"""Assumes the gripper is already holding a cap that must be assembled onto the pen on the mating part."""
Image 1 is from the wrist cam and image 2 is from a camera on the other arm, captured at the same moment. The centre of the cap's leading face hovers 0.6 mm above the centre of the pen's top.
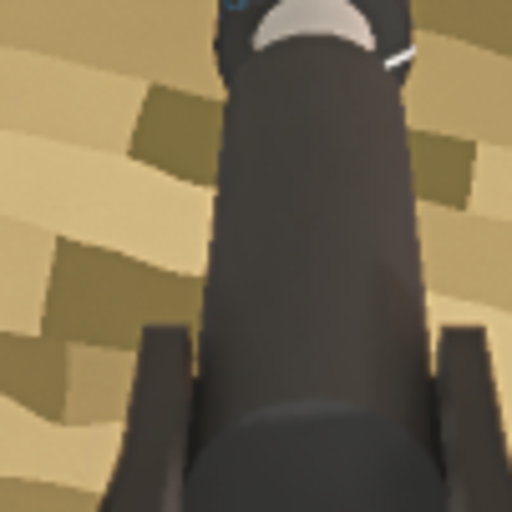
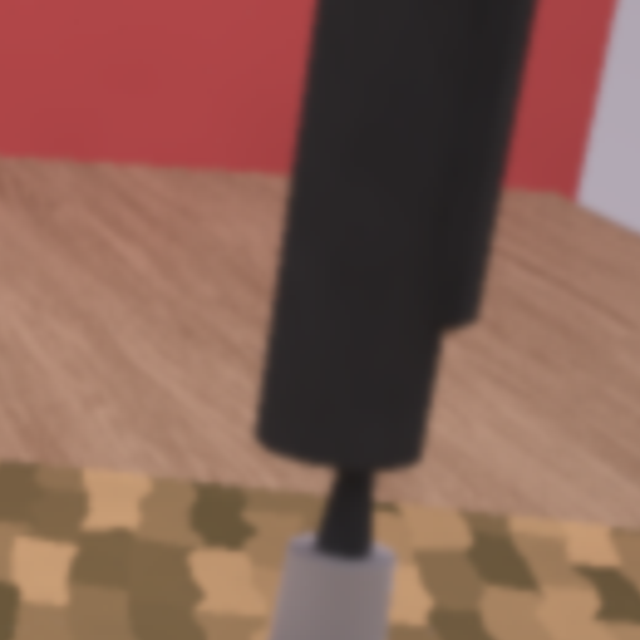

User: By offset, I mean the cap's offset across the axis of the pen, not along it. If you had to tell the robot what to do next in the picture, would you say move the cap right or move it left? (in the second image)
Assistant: I'd say move it right.

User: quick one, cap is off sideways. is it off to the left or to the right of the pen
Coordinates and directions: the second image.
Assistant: to the left
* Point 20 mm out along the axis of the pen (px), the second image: (399, 208)

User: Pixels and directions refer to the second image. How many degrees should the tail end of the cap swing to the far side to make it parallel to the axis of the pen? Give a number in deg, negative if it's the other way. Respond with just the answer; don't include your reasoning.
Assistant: 0
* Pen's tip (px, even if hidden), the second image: (357, 457)
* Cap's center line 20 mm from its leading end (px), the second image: (377, 198)
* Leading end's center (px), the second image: (337, 449)
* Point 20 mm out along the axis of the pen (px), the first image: (314, 242)
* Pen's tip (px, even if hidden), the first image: (314, 134)
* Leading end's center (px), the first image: (314, 115)
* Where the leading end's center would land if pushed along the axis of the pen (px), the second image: (336, 456)
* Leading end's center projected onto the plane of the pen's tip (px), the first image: (314, 112)
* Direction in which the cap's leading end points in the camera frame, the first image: [0.00, -0.28, 0.96]
